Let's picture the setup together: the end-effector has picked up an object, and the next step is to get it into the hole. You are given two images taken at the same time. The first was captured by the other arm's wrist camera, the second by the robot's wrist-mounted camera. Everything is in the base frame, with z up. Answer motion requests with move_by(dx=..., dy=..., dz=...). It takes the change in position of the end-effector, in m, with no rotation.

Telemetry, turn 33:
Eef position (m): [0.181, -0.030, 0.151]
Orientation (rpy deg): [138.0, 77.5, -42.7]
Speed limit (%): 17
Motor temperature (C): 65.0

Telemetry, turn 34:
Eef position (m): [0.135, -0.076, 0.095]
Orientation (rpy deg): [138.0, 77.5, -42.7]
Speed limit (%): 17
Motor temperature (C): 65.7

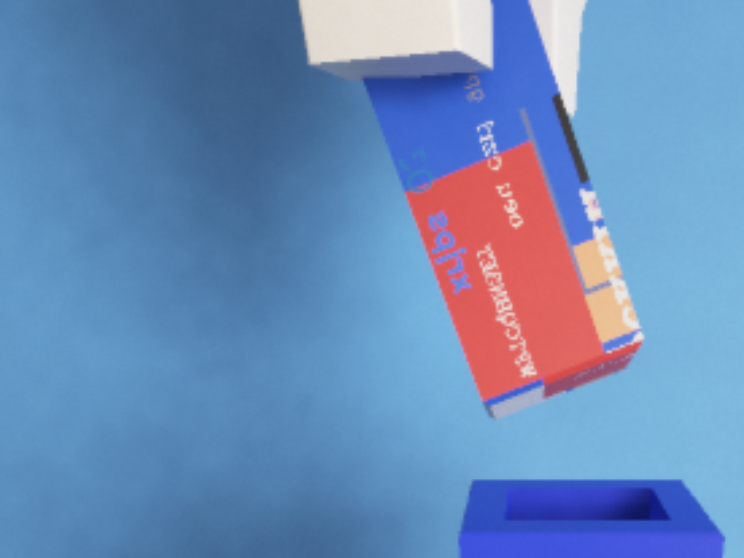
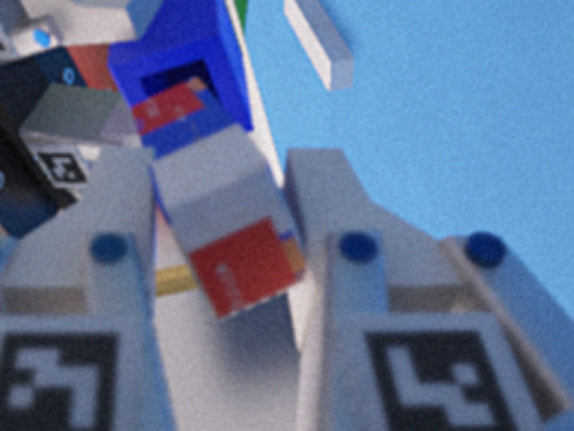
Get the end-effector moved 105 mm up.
move_by(dx=0.000, dy=0.000, dz=0.105)
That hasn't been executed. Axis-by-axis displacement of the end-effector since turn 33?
[-0.046, -0.046, -0.056]
